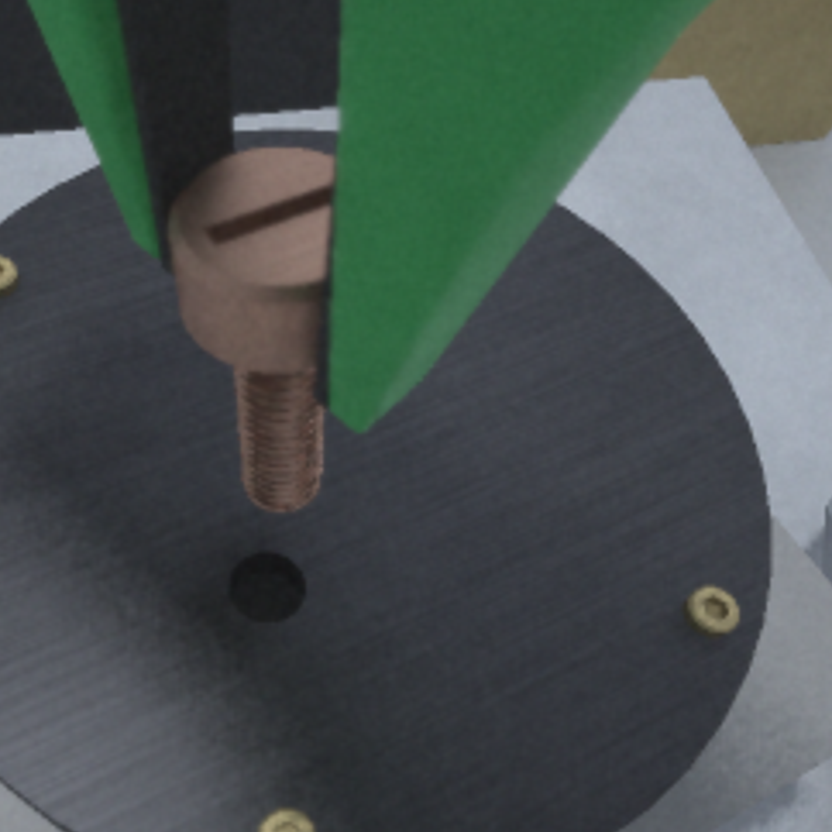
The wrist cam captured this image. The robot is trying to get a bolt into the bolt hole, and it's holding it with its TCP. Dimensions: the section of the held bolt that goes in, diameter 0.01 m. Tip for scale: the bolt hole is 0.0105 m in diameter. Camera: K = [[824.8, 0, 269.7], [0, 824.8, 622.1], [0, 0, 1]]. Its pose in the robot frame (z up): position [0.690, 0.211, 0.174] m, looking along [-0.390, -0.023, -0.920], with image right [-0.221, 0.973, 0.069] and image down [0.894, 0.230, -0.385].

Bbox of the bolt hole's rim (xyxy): [228, 551, 306, 622]
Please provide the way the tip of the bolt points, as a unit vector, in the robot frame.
[0.03, 0.10, -1.00]
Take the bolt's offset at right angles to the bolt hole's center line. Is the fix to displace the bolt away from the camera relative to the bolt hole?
No
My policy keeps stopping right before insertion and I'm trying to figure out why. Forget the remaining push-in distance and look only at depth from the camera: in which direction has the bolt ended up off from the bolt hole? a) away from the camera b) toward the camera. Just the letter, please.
a
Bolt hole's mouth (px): [267, 586]
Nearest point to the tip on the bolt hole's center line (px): [272, 554]
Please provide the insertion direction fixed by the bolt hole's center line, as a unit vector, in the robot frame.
[0.00, 0.00, -1.00]
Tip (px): [281, 482]
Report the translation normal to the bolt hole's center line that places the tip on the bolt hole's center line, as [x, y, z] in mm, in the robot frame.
[10.5, 1.1, 0.0]
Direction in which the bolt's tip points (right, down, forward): [0.02, 0.43, 0.90]
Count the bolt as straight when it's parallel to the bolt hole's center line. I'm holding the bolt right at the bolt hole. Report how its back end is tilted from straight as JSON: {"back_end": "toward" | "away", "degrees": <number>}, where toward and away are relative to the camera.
{"back_end": "away", "degrees": 2}
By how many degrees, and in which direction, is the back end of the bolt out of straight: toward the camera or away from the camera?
2°, away from the camera
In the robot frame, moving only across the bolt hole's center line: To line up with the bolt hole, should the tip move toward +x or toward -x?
+x
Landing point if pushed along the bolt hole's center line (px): [276, 518]
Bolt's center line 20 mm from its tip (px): [280, 371]
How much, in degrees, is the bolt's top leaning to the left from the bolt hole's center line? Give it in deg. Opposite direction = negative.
+5
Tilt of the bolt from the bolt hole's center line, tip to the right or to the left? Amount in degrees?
5° right
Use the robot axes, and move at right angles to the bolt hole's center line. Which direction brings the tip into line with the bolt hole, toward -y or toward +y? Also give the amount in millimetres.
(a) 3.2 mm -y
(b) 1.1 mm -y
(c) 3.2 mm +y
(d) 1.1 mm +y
d
